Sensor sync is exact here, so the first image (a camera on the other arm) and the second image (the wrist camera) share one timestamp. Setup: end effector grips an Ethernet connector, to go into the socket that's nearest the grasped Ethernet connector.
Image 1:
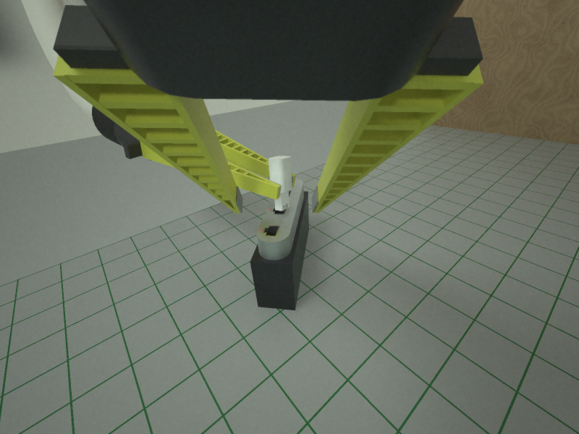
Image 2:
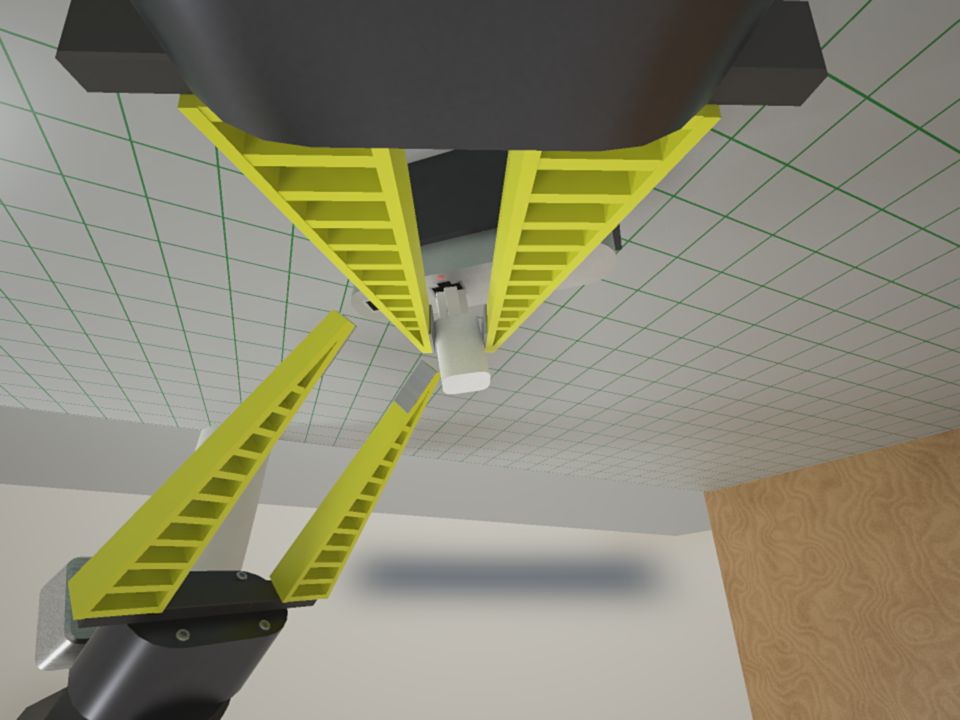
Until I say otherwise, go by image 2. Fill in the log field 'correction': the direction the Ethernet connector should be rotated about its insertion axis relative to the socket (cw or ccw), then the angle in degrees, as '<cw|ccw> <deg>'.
ccw 21
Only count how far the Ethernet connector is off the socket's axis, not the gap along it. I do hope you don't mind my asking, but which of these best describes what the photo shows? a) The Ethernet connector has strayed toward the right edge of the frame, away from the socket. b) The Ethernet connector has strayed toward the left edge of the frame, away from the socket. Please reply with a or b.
a
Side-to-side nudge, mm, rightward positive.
-0.9 mm
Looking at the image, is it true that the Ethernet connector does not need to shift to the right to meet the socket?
Yes
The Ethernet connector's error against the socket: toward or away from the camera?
Away
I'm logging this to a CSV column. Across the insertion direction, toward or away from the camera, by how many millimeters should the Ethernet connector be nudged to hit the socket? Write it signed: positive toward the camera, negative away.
1.8
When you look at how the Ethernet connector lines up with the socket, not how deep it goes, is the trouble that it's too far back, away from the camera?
Yes
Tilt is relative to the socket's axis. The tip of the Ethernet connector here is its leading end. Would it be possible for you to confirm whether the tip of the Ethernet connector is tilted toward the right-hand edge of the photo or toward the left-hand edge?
It is tilted toward the left-hand edge.
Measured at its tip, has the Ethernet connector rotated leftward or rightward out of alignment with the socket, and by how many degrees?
Leftward, 10°
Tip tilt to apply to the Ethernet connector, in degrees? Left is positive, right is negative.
-10°
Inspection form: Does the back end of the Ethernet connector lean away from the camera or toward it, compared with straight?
The back end leans 5° toward the camera.
